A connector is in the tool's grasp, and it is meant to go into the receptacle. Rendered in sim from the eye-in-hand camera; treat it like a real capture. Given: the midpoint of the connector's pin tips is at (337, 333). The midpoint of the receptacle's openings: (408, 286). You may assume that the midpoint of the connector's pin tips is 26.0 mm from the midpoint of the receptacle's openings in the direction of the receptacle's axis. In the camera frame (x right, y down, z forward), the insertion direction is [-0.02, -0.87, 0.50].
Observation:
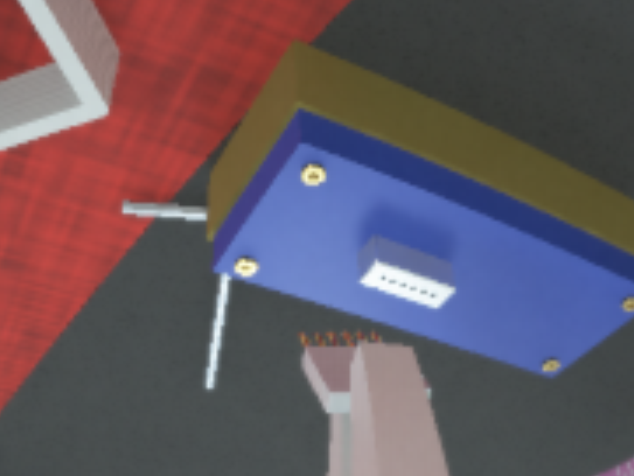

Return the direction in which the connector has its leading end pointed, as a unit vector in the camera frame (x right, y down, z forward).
[-0.23, -0.53, 0.81]

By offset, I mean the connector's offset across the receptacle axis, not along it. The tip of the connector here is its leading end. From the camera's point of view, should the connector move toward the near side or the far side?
Toward the far side.

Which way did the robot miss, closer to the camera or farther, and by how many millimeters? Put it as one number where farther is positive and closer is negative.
-21.8 mm

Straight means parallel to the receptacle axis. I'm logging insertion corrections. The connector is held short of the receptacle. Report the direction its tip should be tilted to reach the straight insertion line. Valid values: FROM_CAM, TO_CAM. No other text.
TO_CAM

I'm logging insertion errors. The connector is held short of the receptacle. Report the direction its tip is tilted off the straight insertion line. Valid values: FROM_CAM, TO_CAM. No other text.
FROM_CAM

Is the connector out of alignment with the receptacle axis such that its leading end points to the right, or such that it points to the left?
left

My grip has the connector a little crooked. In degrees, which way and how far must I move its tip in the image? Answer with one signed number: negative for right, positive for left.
-16°

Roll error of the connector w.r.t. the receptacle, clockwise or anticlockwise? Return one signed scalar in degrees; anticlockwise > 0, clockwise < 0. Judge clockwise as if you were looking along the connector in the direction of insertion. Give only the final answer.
18

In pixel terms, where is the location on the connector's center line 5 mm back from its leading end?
(346, 347)

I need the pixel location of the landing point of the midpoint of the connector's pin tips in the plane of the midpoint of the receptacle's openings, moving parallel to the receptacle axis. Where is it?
(330, 222)

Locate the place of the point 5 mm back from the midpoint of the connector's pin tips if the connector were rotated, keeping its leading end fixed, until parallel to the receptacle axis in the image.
(339, 358)
